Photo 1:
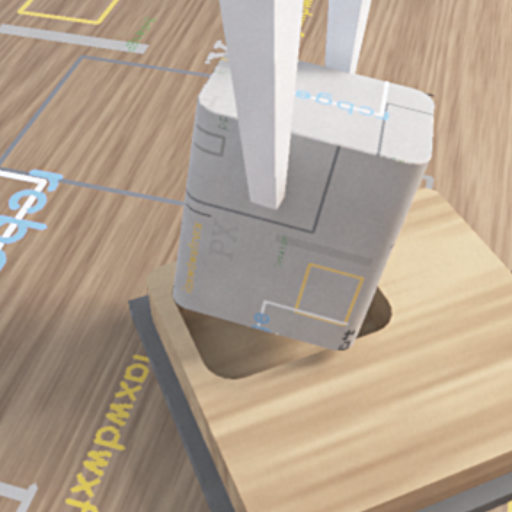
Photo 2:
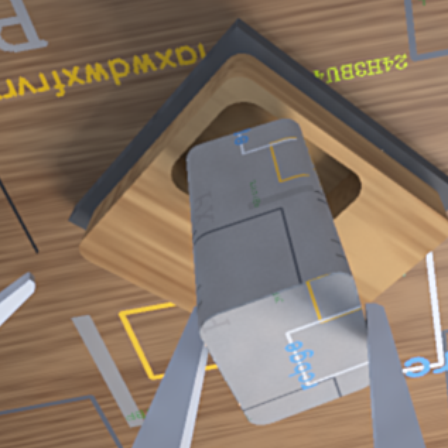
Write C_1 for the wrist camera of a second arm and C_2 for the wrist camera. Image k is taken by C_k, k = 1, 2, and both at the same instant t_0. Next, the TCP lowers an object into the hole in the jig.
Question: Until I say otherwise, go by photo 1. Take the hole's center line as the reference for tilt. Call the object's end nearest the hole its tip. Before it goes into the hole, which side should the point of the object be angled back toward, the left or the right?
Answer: It should be angled back toward the right.
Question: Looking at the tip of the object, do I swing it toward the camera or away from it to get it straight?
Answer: Away
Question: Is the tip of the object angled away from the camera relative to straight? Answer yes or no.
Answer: no
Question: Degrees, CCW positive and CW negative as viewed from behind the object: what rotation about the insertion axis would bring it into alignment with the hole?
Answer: 36°
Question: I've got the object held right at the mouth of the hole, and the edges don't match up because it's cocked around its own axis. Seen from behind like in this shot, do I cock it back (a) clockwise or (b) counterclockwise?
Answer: b
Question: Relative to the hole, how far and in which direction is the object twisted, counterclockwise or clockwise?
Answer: It's twisted 36° clockwise.
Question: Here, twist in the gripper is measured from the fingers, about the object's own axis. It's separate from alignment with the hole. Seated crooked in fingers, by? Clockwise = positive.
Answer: -11°
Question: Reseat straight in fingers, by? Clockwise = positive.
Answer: +11°
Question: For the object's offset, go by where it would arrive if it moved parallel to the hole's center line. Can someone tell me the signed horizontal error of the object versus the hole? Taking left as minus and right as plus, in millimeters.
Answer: -2.6 mm
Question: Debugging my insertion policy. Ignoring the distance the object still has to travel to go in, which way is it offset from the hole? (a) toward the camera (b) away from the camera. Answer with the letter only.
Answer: a
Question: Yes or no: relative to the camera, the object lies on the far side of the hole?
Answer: No
